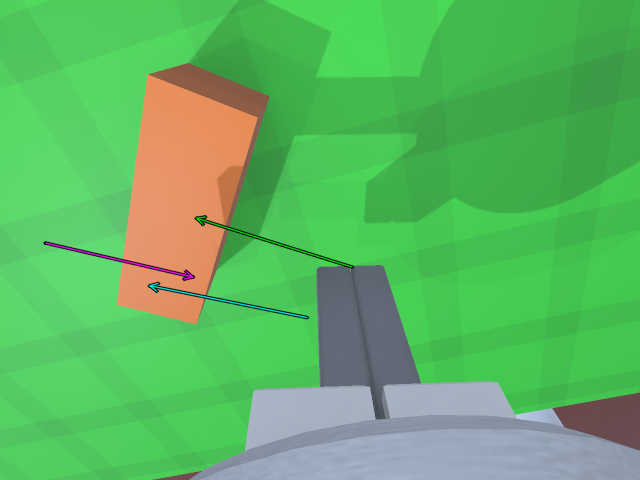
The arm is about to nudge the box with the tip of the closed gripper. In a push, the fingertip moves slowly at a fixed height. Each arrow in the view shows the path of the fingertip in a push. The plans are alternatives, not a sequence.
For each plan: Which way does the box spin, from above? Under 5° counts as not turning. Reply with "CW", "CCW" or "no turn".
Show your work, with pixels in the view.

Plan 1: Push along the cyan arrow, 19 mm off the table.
Center of mass: (192, 201)
Path: (307, 317) to (149, 285)
Looking along the push, its line passes 27 mm left of the center of mass.
Pushing on the left turns it clockwise.
Answer: CW

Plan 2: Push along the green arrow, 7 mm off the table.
Center of mass: (192, 201)
Path: (352, 267) to (196, 218)
Looking along the push, its line passes 8 mm left of the center of mass.
Pushing on the left turns it clockwise.
Answer: CW
